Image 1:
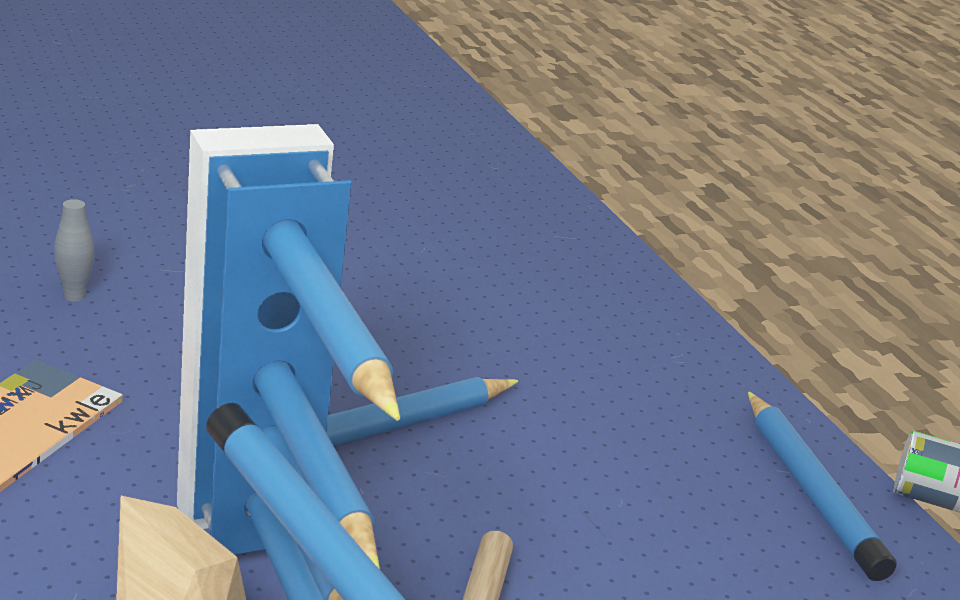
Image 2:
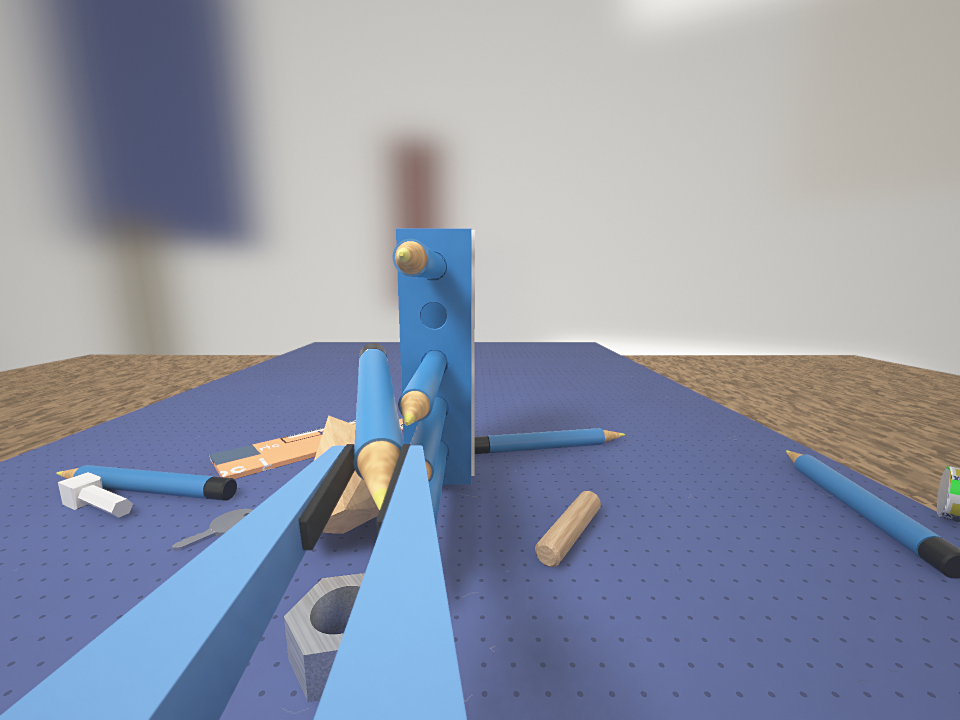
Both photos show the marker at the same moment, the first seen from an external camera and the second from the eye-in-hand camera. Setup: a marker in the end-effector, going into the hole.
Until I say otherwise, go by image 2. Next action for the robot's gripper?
Swing the marker's back end 14° left and 5° up in the image, pivoting on its leading end. Shift the marker 31 mm right and 19 mm up in the image. Then push it straight in.
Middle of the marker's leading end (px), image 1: (223, 418)
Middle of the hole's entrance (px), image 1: (279, 312)
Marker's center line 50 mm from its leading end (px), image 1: (294, 503)
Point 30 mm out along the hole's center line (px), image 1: (303, 353)
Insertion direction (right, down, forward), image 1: [-0.40, -0.50, 0.77]
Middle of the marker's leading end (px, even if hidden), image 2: (373, 355)
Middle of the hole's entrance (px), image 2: (433, 315)
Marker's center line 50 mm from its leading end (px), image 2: (375, 383)
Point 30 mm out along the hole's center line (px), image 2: (428, 320)
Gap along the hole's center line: 37 mm
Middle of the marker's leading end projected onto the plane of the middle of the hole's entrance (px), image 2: (386, 345)
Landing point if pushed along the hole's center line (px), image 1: (197, 363)
